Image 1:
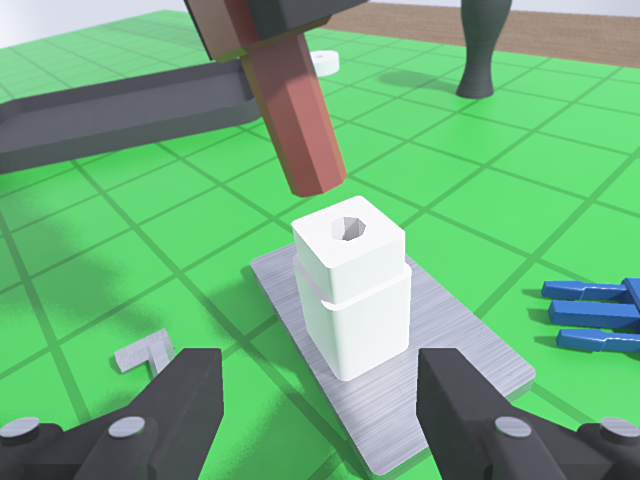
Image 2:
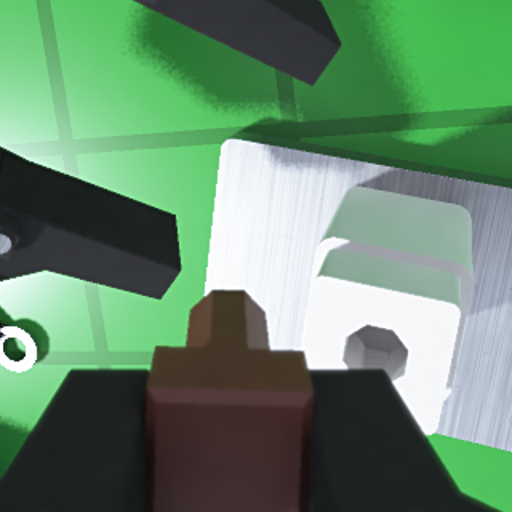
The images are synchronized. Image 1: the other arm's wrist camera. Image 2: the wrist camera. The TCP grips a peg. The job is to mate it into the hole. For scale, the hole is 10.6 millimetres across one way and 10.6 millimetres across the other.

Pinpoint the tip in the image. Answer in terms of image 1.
[319, 184]
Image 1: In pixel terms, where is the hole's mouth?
[346, 228]
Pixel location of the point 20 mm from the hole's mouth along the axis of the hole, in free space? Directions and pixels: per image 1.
[340, 164]
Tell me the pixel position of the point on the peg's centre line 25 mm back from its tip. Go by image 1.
[271, 44]
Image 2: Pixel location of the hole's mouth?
[375, 355]
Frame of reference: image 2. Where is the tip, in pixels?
[227, 325]
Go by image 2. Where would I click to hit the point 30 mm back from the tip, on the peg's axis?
[227, 437]
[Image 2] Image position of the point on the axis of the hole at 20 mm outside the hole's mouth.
[361, 418]
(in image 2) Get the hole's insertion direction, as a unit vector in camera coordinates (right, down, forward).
[0.26, -0.22, 0.94]
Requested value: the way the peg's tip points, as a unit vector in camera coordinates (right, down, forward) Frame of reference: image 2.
[0.00, -0.16, 0.99]
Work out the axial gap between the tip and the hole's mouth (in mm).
30 mm
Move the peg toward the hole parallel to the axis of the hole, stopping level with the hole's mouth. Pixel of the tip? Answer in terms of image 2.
[273, 251]
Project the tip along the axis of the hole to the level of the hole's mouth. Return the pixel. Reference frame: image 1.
[333, 292]
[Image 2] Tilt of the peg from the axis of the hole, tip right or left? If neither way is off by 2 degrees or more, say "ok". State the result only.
Left
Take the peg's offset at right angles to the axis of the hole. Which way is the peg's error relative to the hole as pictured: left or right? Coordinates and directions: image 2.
Left
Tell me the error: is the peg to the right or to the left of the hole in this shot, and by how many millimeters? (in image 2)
To the left, 22 millimeters
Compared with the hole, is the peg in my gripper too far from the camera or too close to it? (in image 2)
It's too close to the camera.
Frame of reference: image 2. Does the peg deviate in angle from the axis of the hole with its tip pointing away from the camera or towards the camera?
Away
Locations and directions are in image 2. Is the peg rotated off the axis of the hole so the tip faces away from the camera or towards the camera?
Away
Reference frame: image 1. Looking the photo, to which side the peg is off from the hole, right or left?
Left
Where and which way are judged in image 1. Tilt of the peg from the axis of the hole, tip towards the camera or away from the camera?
Towards
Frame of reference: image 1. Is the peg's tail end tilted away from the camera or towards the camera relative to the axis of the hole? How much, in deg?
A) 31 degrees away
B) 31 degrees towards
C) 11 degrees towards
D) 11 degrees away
D
